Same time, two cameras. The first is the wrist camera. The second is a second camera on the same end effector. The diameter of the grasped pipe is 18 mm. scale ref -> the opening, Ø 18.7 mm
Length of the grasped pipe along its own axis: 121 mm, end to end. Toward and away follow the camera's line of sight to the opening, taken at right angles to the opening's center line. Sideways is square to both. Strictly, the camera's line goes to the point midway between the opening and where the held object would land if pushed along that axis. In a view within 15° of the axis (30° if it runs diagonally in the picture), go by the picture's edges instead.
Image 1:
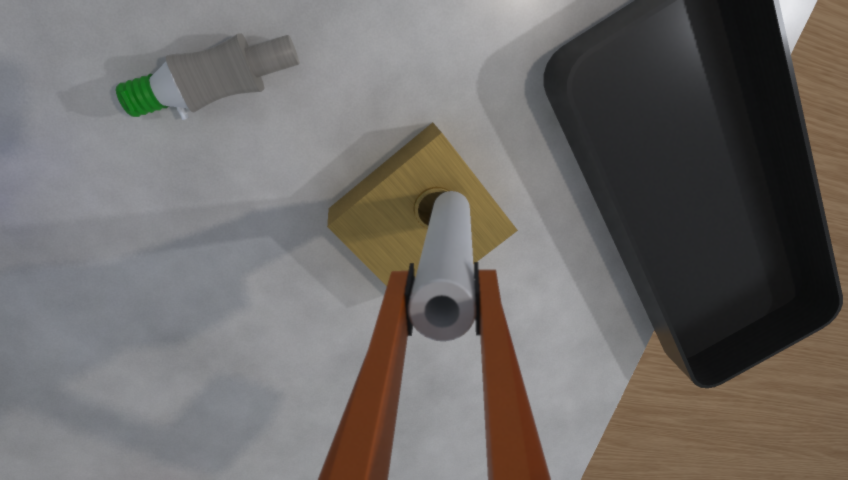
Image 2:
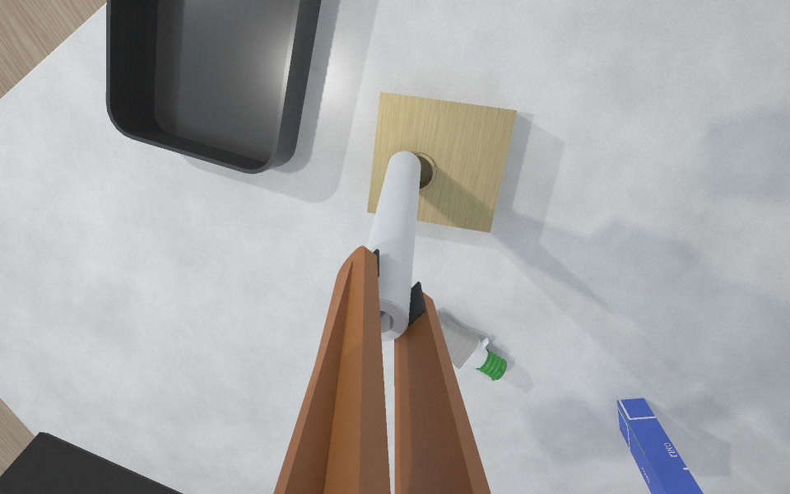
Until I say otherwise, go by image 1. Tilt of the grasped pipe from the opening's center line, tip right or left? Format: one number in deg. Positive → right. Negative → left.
+8
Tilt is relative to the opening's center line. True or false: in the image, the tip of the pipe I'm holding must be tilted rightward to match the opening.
False
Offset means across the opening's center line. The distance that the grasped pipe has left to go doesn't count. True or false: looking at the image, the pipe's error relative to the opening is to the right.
True
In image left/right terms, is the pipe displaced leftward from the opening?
No
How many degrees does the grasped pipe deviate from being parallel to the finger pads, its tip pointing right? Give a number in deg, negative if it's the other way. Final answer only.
0
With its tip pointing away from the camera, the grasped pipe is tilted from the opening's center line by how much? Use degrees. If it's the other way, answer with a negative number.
+12
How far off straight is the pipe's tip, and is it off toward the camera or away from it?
12°, away from the camera
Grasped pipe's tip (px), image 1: (451, 209)
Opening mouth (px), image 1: (436, 209)
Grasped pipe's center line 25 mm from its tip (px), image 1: (450, 221)
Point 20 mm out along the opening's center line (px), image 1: (443, 224)
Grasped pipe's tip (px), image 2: (404, 166)
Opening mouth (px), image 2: (416, 172)
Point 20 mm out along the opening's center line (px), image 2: (412, 178)
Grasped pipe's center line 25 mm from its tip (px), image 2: (401, 186)
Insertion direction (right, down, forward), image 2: [0.15, -0.32, 0.93]
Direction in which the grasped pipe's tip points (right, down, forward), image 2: [0.09, -0.55, 0.83]
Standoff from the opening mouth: 4.4 mm
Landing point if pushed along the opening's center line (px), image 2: (405, 165)
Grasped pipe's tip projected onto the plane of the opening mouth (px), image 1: (449, 206)
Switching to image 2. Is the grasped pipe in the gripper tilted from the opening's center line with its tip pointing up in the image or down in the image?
Up
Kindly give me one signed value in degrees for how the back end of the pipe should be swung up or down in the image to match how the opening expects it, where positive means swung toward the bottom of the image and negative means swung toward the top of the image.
-14°
